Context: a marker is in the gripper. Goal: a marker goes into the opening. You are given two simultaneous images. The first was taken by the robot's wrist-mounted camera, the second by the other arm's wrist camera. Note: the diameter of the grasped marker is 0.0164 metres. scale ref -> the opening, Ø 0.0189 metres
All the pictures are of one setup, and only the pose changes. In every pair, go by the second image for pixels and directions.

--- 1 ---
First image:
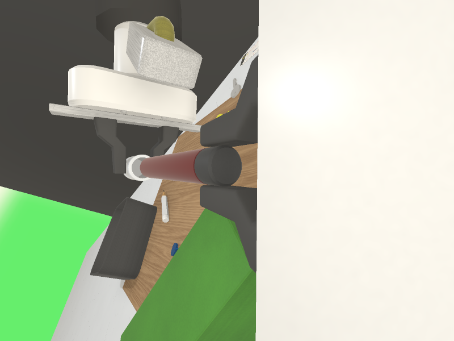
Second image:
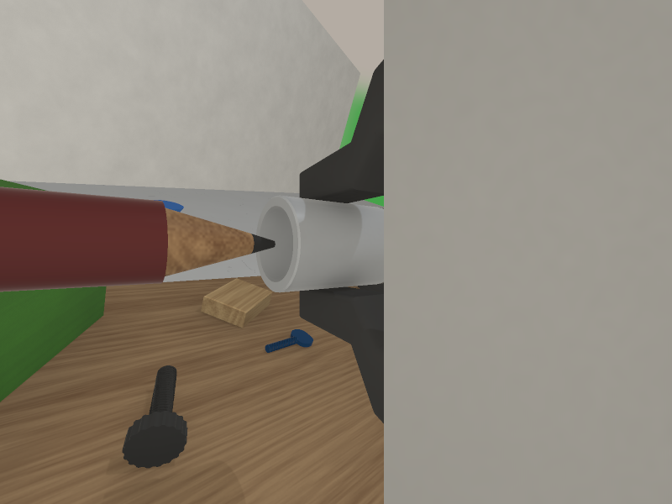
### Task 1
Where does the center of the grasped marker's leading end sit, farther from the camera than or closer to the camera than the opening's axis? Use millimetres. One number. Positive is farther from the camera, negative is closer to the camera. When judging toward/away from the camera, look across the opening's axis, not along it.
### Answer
0.0
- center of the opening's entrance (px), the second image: (274, 244)
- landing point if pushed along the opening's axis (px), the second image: (274, 244)

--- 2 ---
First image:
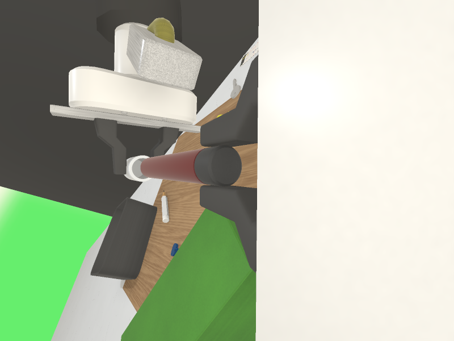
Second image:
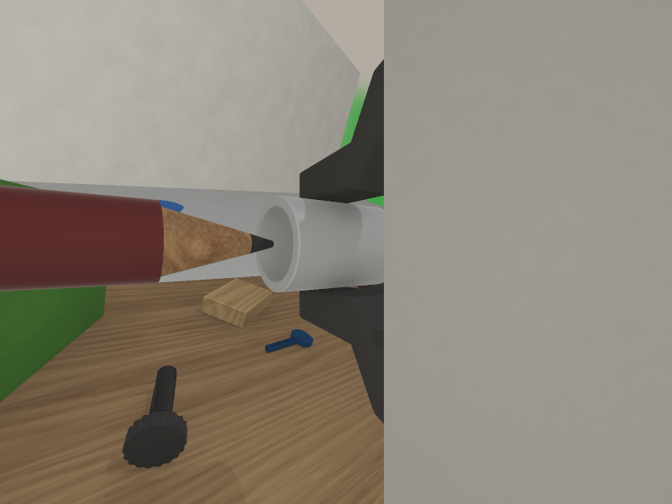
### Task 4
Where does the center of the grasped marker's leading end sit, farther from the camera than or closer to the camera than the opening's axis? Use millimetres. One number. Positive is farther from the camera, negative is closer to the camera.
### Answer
-0.6
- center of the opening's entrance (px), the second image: (274, 244)
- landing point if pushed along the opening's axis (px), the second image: (275, 244)

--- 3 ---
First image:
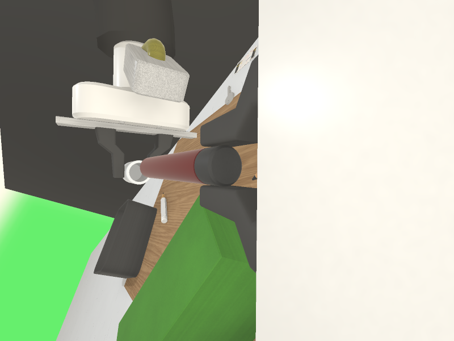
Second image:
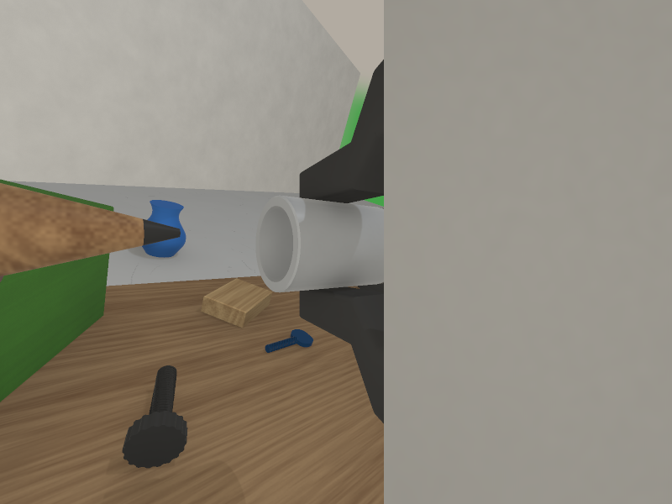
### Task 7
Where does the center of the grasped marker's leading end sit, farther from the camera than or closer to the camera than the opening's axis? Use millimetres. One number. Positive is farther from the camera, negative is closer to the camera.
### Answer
-4.0
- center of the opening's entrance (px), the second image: (274, 244)
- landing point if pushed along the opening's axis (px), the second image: (282, 236)

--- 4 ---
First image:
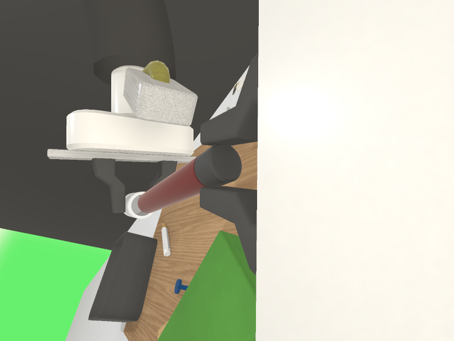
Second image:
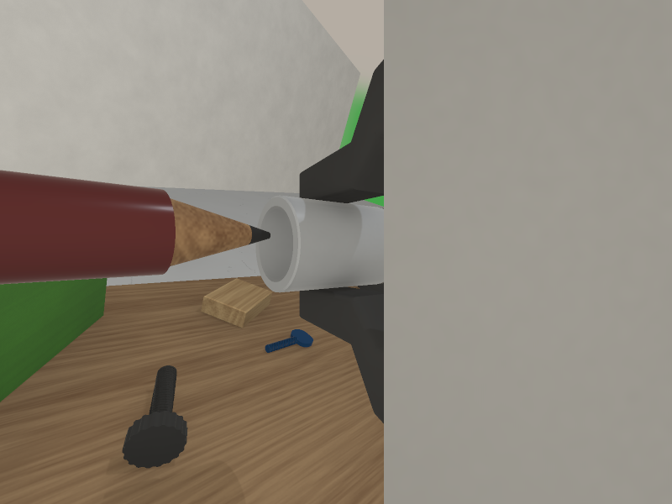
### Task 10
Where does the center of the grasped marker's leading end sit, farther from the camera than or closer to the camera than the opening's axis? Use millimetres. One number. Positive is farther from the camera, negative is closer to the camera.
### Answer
1.5
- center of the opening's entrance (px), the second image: (274, 244)
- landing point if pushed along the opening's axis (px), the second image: (271, 235)
